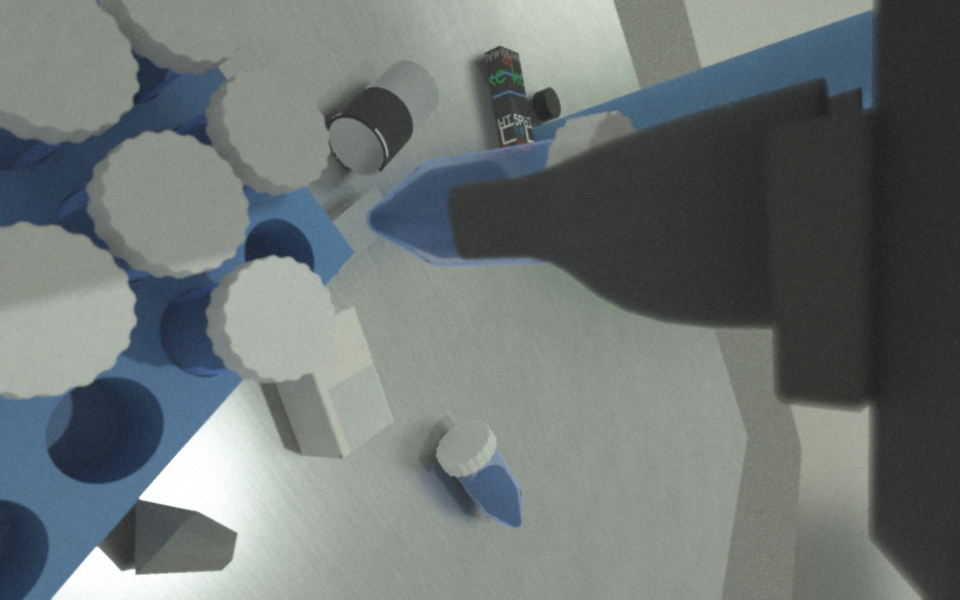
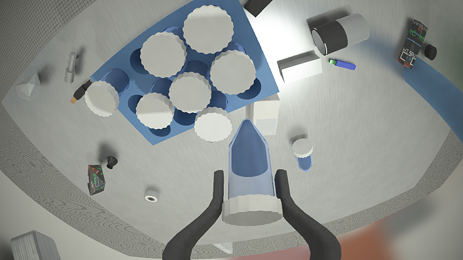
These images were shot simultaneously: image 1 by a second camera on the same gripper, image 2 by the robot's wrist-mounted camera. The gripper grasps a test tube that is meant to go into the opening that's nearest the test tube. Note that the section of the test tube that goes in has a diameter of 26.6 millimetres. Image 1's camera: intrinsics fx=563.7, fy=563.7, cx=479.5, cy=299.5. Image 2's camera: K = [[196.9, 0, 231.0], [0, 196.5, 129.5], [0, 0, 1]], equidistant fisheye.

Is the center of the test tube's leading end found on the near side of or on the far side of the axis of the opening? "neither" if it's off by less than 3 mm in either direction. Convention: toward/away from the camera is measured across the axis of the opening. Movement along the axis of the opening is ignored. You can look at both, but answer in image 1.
near side

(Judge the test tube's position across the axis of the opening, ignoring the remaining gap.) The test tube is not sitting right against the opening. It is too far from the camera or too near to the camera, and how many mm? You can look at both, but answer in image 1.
Too near to the camera, by 6.6 mm.

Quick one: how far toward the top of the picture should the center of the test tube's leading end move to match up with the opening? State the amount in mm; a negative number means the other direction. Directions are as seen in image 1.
-2.9

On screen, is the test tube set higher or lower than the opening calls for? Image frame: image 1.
higher

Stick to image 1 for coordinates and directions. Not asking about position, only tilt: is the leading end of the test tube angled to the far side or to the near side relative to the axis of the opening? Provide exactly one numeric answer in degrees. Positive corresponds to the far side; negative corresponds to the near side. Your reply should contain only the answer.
3

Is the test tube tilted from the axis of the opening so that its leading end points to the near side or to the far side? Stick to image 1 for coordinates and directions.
far side
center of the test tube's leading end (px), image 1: (375,220)
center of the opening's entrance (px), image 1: (281,257)
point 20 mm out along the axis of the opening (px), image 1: (317,247)
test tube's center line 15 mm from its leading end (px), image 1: (414,216)
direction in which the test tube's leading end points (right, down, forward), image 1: [-0.80, -0.02, 0.60]
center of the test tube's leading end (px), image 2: (246,121)
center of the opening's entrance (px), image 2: (247,87)
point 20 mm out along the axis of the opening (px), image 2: (249,98)
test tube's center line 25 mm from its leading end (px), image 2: (248,148)
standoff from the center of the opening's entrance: 55.8 mm
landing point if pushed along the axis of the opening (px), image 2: (240,85)
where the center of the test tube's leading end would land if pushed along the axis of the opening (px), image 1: (262,254)

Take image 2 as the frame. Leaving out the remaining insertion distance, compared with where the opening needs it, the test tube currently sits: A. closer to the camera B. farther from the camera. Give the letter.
A

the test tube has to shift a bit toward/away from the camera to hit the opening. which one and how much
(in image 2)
away, 4.0 mm

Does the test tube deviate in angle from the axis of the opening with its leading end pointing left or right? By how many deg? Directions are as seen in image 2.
4 degrees right

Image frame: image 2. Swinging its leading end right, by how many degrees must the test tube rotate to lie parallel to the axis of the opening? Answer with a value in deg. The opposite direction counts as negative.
-4
